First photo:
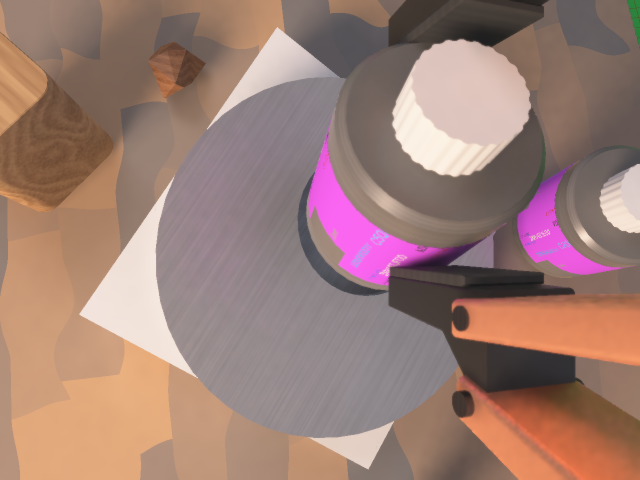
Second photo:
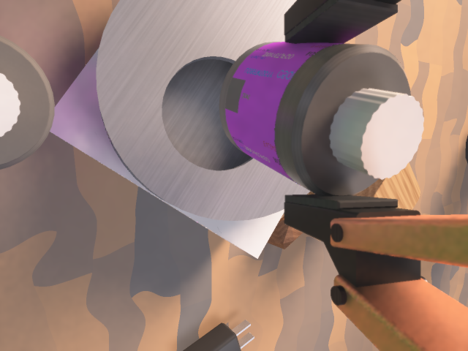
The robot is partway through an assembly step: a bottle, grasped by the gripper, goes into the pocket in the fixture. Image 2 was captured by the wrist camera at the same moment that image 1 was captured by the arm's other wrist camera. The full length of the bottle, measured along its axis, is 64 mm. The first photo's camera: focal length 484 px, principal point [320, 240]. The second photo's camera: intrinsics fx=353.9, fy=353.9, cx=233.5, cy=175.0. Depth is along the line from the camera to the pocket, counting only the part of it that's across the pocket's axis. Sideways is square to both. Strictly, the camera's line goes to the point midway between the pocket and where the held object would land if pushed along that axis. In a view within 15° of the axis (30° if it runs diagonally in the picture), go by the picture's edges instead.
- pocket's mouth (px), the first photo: [369, 221]
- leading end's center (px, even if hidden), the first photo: [380, 217]
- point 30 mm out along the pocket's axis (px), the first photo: [407, 218]
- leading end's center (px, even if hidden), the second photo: [268, 101]
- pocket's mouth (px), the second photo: [219, 113]
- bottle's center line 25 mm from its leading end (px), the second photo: [305, 112]
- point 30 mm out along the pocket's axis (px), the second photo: [239, 101]
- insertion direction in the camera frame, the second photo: [-0.32, 0.00, 0.95]
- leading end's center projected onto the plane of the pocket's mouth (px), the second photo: [240, 114]
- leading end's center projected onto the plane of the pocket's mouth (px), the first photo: [341, 221]
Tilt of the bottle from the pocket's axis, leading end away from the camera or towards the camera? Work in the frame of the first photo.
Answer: away
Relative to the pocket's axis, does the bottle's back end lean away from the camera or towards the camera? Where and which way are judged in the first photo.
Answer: towards
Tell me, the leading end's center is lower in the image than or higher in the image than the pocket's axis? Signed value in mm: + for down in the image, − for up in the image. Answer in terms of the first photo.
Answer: -1
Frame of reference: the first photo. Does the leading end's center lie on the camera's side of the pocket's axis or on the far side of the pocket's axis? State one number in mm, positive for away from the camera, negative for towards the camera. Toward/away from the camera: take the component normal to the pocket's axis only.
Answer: -11
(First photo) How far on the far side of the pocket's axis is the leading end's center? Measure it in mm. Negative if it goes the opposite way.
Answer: -11
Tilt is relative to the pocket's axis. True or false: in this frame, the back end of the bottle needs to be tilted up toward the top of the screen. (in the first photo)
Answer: False
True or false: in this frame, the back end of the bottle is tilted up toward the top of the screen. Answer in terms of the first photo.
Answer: True
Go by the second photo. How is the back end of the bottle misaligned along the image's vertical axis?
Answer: Tilted down
